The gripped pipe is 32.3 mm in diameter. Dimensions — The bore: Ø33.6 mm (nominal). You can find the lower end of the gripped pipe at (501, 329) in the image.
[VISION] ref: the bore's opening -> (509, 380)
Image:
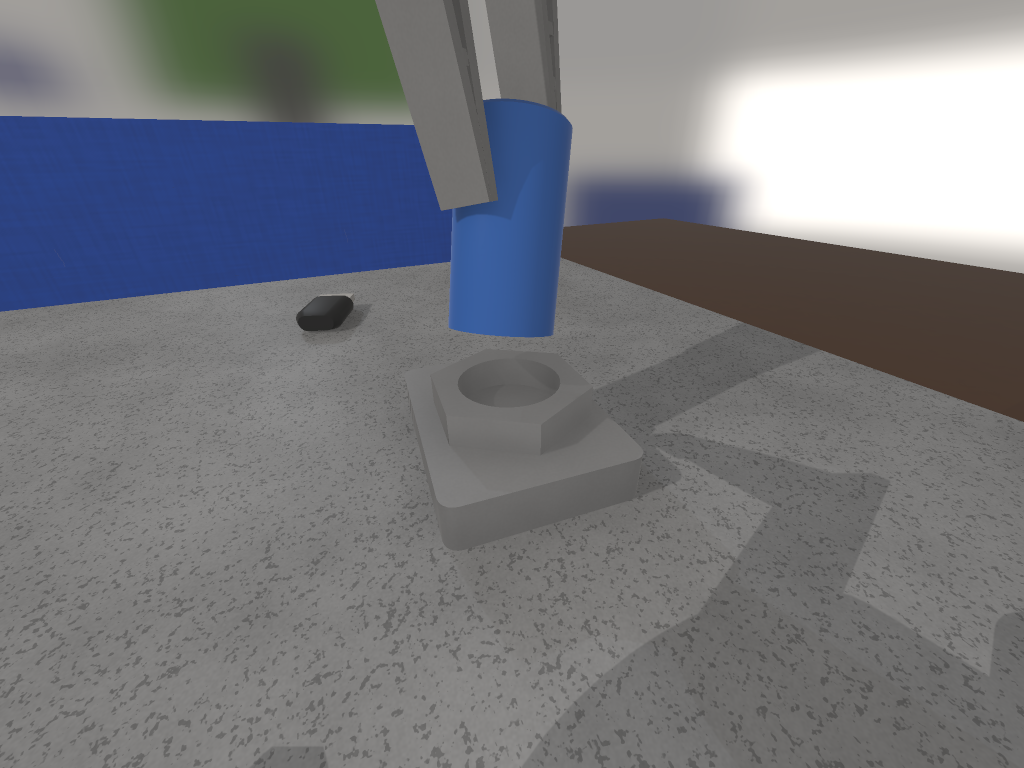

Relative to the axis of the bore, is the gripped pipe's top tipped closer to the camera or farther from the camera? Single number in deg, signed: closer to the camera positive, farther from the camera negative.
-15

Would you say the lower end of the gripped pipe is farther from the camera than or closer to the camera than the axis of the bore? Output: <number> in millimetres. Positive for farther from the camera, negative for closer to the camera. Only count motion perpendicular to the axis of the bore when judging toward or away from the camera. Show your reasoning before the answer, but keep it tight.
Tip at (501, 329), bore at (509, 380)
Gap along the axis ≈ 17.6 mm
Pushed straight in, it lands at (502, 380)
Its miss has a component of 0.4 px farther from the camera
Scale that way ≈ 1.44 px/mm
Offset = 0.4 / 1.44 = 0.3 mm
Final answer: 0.3

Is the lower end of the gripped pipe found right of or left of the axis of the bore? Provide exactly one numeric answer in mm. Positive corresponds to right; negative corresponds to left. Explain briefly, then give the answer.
Tip at (501, 329), bore at (509, 380)
Gap along the axis ≈ 17.6 mm
Pushed straight in, it lands at (502, 380)
Its miss has a component of 6.2 px left
Scale that way ≈ 3.04 px/mm
Offset = 6.2 / 3.04 = 2.0 mm
Final answer: -2.0

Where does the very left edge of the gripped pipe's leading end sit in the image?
(448, 326)

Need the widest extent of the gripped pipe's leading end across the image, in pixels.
105 px

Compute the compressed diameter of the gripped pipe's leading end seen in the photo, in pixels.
11 px

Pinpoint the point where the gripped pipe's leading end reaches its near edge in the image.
(502, 336)

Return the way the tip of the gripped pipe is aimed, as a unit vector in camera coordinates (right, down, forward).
[-0.07, 0.97, 0.23]
